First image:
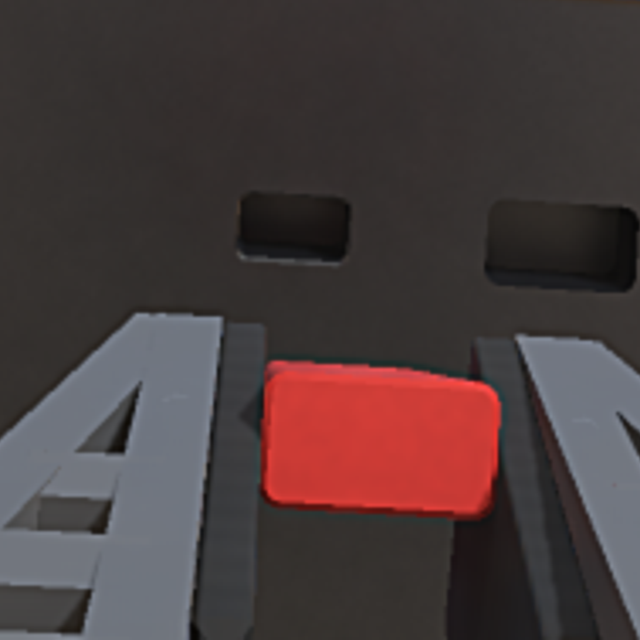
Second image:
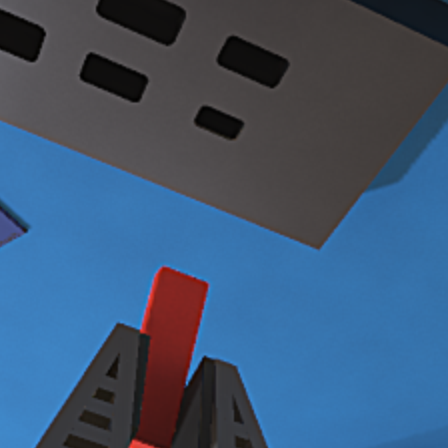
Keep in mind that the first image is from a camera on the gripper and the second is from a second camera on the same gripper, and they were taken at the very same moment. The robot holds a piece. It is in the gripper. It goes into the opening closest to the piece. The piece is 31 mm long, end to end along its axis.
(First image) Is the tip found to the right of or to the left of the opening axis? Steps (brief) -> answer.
Tip at [338, 410], opening at [293, 228]
Gap along the axis ≈ 45.2 mm
Pushed straight in, it lands at [317, 256]
Its miss has a component of 23.9 px to the right
Scale that way ≈ 12.13 px/mm
Offset = 23.9 / 12.13 = 2.0 mm
Answer: right

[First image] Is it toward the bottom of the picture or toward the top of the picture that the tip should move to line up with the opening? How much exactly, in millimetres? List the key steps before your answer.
Tip at [338, 410], opening at [293, 228]
Gap along the axis ≈ 45.2 mm
Pushed straight in, it lands at [317, 256]
Its miss has a component of 27.5 px toward the bottom of the picture
Scale that way ≈ 12.38 px/mm
Offset = 27.5 / 12.38 = 2.2 mm
Answer: 2.2 mm up

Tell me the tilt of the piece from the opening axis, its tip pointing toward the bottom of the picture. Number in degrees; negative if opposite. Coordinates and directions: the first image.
13
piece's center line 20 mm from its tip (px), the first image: [362, 429]
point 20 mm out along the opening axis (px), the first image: [297, 277]
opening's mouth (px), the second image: [219, 123]
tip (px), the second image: [182, 279]
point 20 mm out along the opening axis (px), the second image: [207, 191]
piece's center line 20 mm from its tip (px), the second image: [155, 385]
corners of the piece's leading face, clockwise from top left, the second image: [162, 264], [211, 282], [201, 294], [153, 276]
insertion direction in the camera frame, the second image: [0.14, -0.80, 0.59]
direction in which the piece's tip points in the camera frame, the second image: [0.21, -0.89, 0.39]
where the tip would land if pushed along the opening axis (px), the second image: [213, 111]
